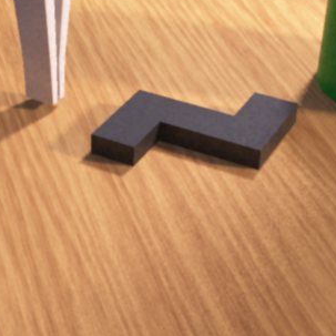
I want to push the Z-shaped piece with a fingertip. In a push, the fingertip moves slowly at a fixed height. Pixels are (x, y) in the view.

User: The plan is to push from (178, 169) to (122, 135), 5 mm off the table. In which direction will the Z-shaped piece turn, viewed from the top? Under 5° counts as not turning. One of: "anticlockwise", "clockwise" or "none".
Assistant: clockwise
